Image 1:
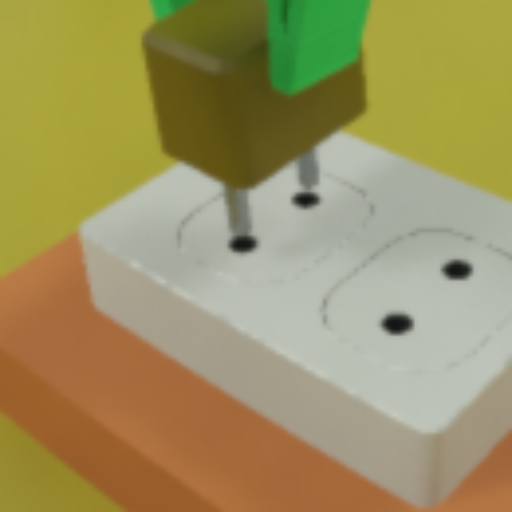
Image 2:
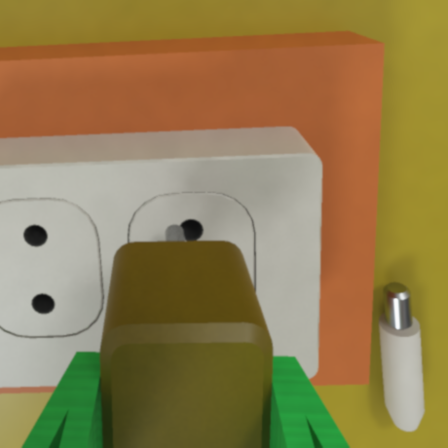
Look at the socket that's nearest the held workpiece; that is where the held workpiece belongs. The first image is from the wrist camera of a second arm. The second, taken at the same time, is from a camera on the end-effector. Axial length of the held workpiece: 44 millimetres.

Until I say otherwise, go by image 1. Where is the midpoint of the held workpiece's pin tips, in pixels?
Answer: [276, 206]
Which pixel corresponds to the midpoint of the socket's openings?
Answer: [275, 221]
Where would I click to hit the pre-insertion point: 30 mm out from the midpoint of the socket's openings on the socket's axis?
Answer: [266, 94]
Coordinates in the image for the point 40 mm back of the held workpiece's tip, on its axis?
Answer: [252, 25]
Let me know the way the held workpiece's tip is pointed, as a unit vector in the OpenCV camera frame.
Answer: [0.11, 0.88, 0.47]
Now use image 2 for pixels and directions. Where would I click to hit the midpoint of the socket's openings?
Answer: [192, 265]
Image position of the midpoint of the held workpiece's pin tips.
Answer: [174, 270]
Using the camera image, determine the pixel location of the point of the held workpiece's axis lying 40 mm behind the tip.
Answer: [185, 420]
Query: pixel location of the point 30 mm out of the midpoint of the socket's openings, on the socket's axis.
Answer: [200, 359]
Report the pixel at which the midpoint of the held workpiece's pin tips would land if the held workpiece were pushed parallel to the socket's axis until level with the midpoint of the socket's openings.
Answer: [174, 251]
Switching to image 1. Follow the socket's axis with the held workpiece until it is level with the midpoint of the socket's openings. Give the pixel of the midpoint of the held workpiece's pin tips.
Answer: [278, 238]
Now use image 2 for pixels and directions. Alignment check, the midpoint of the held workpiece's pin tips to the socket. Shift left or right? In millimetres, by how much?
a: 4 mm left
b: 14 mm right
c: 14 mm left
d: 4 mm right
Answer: d
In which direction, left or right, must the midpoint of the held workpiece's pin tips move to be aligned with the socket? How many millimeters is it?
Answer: right, 4 mm
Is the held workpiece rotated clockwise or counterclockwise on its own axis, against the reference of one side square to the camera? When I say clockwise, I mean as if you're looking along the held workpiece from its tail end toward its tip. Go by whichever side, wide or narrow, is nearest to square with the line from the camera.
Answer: clockwise
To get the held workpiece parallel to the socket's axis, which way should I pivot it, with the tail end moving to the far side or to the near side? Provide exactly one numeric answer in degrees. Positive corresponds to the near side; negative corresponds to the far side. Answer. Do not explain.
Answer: -2
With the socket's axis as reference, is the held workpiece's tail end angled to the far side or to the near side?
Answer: near side
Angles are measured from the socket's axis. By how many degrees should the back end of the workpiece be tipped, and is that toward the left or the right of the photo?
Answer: 2°, toward the left.
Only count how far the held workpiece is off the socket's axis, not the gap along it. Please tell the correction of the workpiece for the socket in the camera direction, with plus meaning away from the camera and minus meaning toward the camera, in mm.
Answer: +4 mm
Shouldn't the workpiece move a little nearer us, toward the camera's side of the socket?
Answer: No
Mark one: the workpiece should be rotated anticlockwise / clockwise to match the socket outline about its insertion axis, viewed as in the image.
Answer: anticlockwise
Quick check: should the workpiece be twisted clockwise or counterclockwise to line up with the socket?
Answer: counterclockwise
